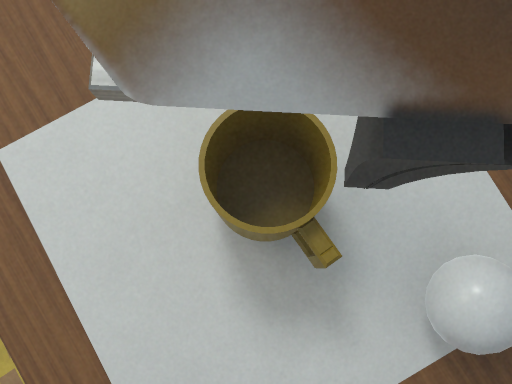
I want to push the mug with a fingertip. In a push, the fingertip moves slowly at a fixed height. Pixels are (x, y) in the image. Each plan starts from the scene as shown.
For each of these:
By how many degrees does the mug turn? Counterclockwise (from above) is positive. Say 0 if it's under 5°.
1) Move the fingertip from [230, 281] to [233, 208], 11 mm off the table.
-15
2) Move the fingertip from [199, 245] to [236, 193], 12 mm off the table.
-21
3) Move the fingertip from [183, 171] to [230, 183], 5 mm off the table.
0
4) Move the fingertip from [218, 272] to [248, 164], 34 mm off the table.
-26
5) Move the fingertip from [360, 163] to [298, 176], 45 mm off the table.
0
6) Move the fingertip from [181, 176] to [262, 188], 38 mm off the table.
0
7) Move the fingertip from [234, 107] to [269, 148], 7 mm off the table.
-19
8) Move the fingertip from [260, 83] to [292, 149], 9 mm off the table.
-12
